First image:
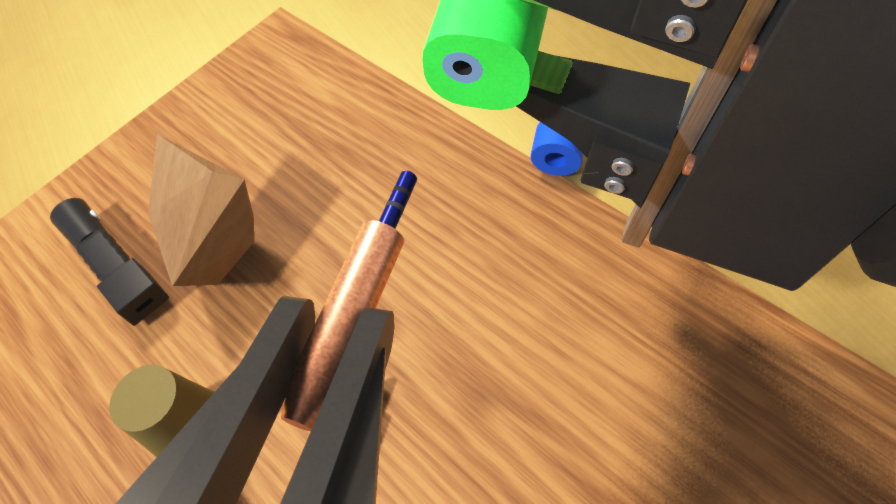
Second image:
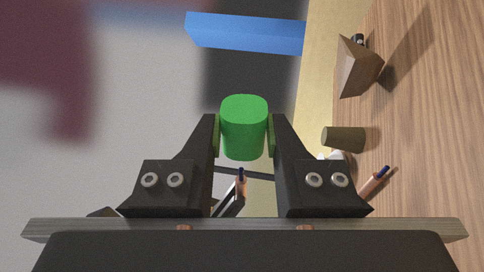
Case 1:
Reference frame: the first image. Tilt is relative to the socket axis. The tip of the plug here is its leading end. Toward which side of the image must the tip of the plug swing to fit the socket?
Left
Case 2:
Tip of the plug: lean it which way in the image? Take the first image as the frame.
Left
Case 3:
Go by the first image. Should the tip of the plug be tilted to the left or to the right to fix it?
The tip should be tilted to the left.
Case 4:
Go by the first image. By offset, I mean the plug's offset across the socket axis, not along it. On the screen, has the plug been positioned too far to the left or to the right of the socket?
It has been positioned too far to the left.
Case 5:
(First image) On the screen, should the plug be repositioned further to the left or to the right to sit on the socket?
It should be repositioned further to the right.
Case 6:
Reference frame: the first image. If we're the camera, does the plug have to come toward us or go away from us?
toward us
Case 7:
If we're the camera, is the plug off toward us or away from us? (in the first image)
away from us
